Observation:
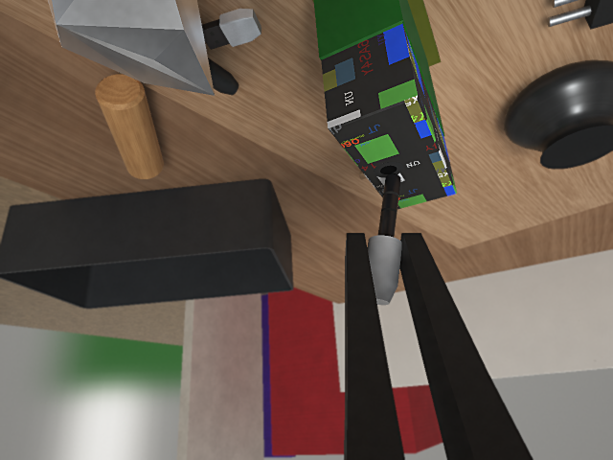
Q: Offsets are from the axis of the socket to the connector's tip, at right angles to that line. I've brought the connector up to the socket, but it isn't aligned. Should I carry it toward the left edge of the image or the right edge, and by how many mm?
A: The left edge, 1.6 mm

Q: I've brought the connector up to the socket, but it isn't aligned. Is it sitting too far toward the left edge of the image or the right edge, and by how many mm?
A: The right edge, 1.6 mm

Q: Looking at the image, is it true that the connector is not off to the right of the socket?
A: No

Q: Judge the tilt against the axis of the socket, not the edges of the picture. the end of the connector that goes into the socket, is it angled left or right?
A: right

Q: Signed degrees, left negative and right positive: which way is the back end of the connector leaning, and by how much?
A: -14°

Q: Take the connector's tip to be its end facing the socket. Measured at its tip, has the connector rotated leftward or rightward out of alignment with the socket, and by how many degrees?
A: Rightward, 14°
